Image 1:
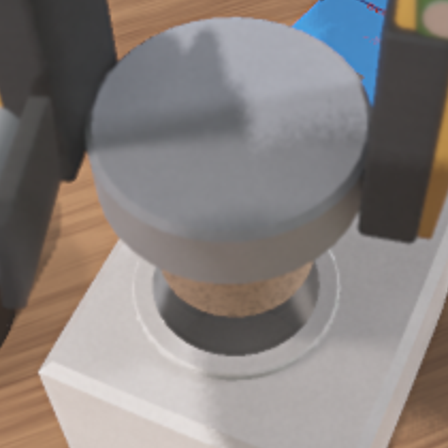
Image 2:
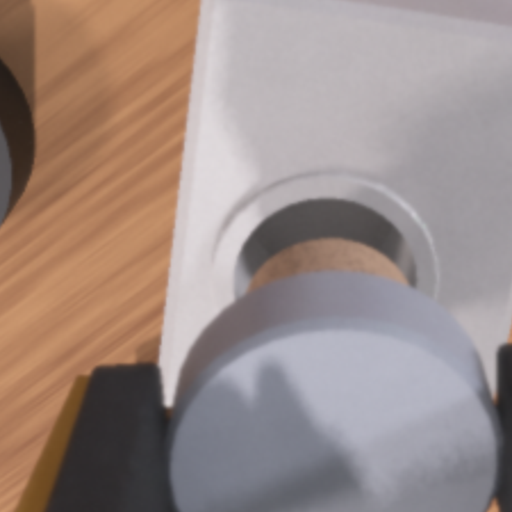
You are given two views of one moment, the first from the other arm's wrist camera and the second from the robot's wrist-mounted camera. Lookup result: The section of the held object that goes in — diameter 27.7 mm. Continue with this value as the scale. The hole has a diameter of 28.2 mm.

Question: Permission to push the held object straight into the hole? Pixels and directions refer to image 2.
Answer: Yes. It's lined up and straight, so push it straight in.
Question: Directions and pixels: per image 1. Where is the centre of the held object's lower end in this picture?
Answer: [235, 247]
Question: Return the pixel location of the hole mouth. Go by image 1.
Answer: [235, 282]
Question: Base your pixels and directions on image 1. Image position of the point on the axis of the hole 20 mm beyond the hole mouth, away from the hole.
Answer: [233, 212]
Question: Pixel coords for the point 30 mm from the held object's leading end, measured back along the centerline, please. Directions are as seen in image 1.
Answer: [229, 130]
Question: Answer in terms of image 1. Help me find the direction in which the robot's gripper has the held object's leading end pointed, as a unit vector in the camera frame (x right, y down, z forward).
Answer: [0.03, 0.53, 0.85]
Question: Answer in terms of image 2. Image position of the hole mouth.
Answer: [325, 283]
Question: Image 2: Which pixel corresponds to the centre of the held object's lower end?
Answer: [328, 317]
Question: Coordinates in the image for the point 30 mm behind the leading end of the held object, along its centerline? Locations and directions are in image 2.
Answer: [334, 453]
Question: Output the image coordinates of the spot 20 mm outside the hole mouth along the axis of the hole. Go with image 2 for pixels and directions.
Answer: [328, 352]
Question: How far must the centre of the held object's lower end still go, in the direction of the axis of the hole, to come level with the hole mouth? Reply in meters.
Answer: 0.0105 m
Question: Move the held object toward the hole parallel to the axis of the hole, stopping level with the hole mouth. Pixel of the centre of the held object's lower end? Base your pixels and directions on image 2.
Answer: [326, 283]
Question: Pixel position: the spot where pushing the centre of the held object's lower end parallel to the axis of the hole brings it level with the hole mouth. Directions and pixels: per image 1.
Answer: [237, 282]
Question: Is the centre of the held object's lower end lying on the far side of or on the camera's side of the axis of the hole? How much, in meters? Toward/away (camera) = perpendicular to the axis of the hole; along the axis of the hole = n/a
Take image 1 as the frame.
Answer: Camera's side, 0.0001 m
